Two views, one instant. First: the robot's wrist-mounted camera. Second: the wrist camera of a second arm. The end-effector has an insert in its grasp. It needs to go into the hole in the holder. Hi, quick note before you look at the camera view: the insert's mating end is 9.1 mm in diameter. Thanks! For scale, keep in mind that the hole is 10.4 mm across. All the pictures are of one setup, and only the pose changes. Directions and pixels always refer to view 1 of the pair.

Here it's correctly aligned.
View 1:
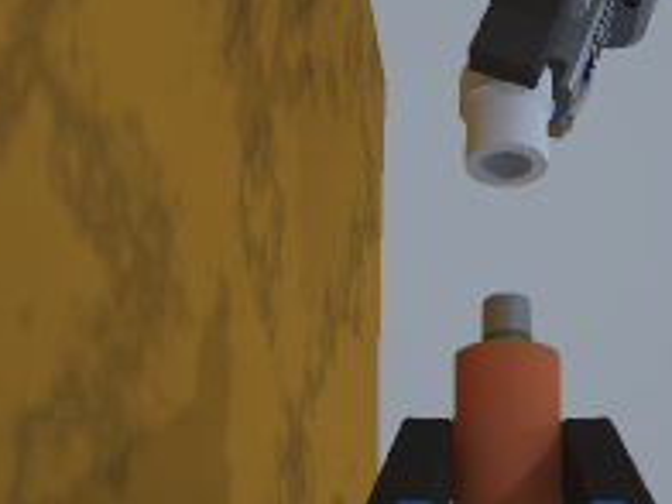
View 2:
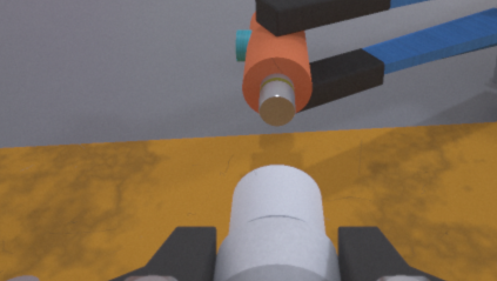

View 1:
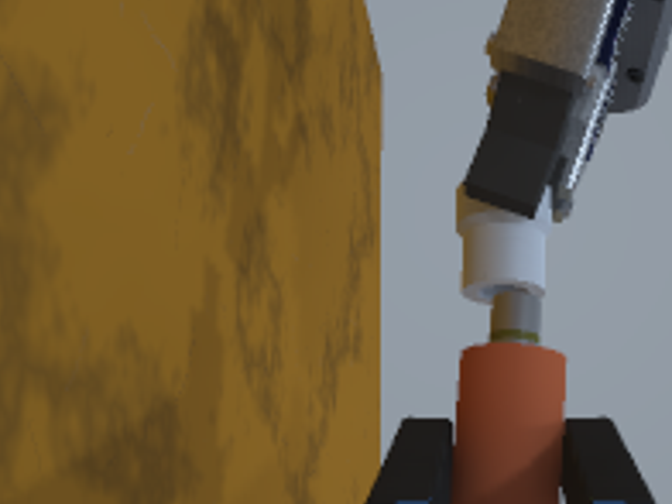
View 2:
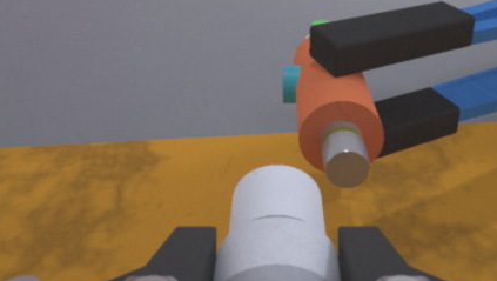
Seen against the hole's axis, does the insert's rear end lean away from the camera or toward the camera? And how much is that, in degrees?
toward, 1 degree
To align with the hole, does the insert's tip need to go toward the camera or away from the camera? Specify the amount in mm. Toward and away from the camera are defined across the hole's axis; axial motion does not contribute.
away, 14.0 mm
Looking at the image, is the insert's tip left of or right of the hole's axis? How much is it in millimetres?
right, 2.6 mm
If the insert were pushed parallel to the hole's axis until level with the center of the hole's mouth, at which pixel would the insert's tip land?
(516, 269)
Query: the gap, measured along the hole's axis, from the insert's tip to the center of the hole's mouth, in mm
5.7 mm
